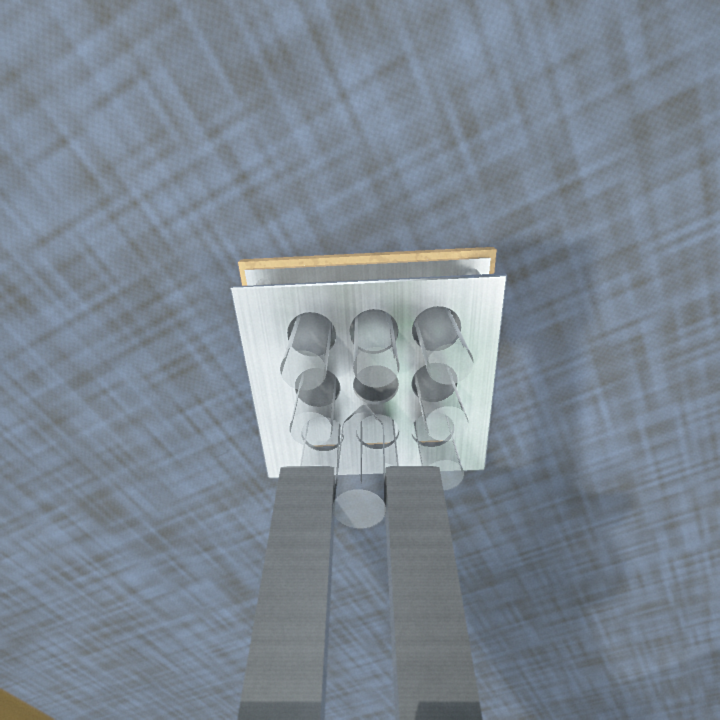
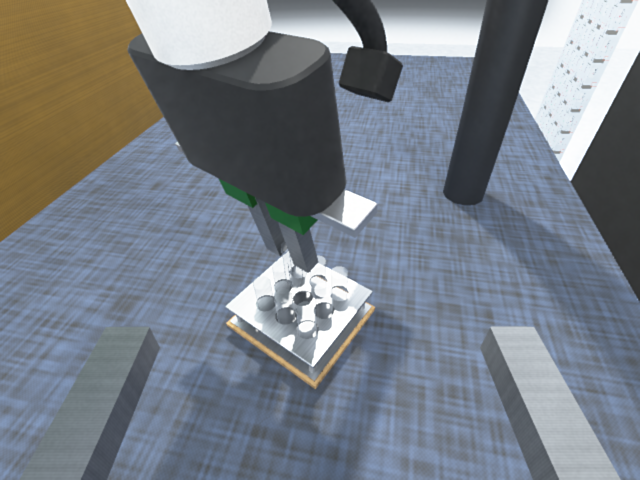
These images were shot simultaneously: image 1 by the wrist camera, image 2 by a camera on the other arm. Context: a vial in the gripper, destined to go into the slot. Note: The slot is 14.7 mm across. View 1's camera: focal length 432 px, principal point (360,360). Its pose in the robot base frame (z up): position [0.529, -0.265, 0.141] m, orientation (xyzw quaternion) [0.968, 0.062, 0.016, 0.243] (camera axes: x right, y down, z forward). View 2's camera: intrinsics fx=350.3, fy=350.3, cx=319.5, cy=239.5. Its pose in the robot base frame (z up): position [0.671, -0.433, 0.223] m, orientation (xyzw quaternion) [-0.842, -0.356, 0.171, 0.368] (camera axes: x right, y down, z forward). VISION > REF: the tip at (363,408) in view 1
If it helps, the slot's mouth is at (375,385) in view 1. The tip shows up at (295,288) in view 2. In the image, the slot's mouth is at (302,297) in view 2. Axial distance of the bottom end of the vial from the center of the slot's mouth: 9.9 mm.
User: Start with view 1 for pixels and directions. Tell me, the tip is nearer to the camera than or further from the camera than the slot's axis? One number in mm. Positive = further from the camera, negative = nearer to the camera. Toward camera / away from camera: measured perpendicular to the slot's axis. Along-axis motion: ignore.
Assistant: +2.0

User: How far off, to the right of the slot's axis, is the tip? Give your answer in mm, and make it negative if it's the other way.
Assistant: -4.0
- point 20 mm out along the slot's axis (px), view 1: (378,422)
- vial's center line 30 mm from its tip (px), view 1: (360,478)
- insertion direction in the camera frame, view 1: [0.00, -0.47, 0.88]
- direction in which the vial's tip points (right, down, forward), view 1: [0.03, -0.46, 0.89]
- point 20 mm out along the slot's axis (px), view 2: (301,279)
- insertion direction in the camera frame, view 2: [0.03, 0.74, 0.67]
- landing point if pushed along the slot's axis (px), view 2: (296,297)
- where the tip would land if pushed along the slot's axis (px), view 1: (363,391)
